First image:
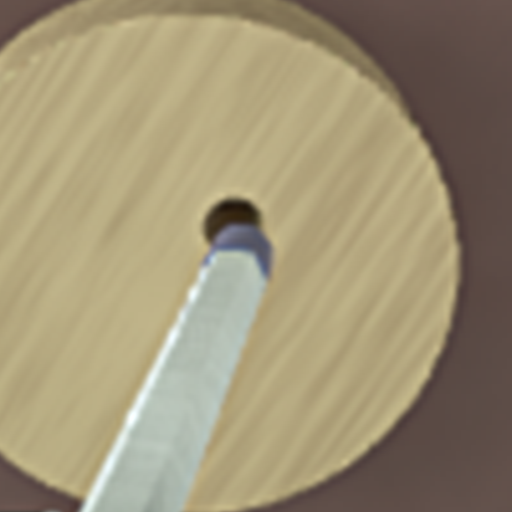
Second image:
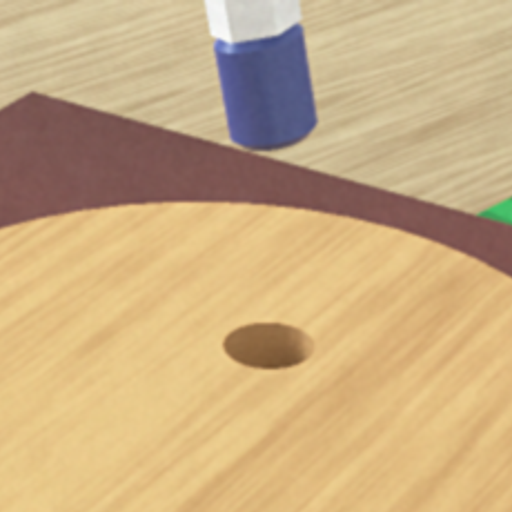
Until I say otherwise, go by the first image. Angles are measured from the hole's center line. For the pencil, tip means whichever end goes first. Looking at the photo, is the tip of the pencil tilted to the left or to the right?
To the right.
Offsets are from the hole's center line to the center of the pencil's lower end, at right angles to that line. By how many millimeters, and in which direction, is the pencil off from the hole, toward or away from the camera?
4.5 mm toward the camera
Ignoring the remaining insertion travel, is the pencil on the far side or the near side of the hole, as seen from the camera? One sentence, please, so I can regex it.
It is on the near side.
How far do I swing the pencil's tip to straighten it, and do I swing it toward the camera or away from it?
7°, toward the camera
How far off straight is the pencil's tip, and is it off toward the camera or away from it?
7°, away from the camera
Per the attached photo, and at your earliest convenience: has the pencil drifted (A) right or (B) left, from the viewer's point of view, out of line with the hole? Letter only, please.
A
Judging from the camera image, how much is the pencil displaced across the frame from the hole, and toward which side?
0.8 mm toward the right
